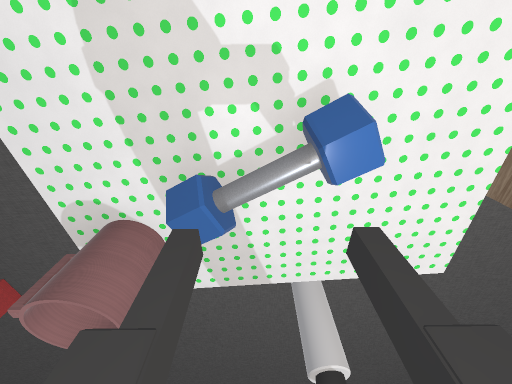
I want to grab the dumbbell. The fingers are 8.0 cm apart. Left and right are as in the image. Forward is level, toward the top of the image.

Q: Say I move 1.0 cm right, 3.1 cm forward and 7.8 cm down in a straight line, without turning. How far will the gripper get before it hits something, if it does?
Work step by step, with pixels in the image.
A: Path of the gripper's tip: (274, 239) to (280, 142)
Height above the table: 11.6 cm to 3.7 cm
After 6.1 cm, a finger hits the dumbbell at (338, 152).
Answer: About 6.1 cm
